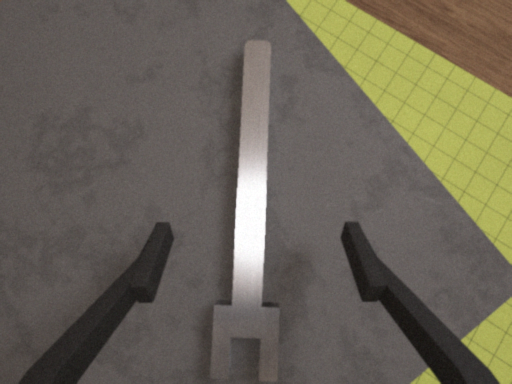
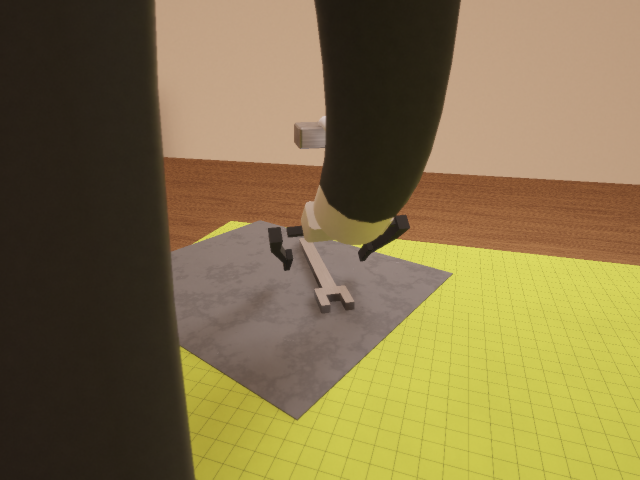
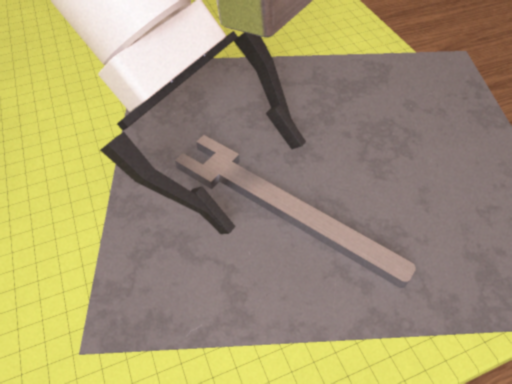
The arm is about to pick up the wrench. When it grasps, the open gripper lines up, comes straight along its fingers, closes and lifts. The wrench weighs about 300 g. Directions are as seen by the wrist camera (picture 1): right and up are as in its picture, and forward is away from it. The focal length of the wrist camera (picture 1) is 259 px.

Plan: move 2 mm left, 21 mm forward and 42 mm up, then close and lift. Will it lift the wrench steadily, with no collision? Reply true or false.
true

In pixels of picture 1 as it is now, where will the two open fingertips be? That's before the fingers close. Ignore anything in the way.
(179, 156) and (327, 156)

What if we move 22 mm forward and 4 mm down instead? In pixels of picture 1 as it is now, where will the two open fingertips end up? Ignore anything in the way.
(183, 231) and (330, 230)
